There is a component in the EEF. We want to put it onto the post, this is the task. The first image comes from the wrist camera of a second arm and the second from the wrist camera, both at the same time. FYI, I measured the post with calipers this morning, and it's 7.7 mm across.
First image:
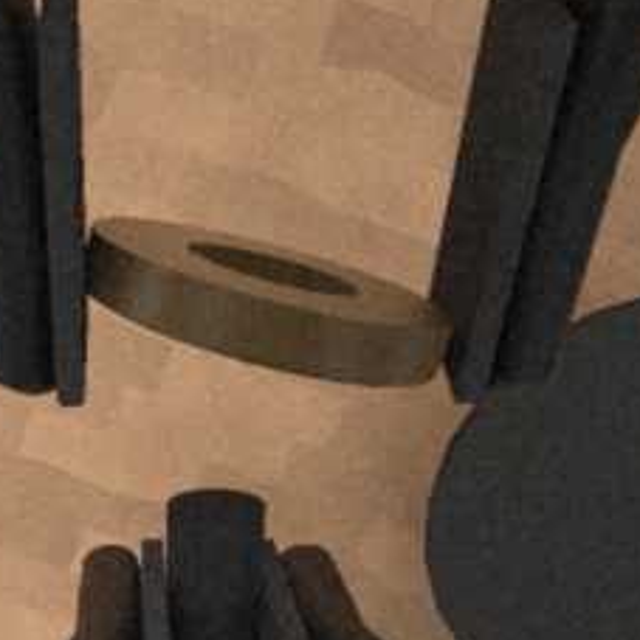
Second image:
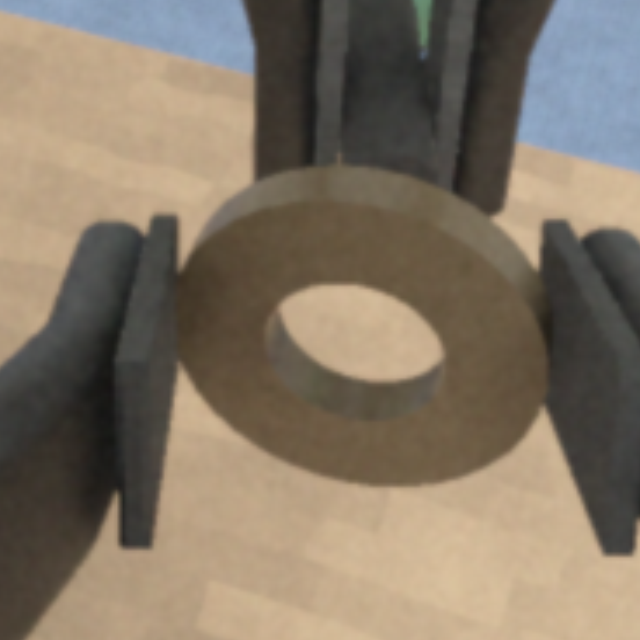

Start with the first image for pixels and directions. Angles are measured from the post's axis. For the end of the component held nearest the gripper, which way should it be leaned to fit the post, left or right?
left
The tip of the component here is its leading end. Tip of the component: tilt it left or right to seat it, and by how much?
Right by 14°
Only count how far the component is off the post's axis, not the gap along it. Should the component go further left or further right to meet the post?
left
